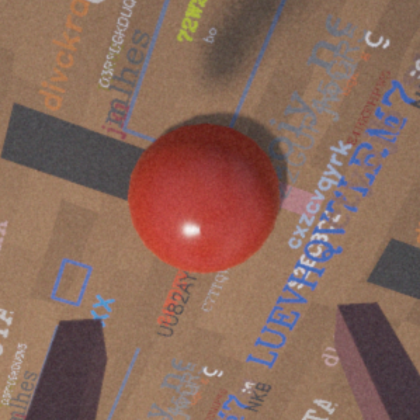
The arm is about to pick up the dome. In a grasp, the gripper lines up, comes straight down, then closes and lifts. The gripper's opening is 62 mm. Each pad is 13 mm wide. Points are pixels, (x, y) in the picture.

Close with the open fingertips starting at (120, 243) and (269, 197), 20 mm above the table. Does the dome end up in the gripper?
No
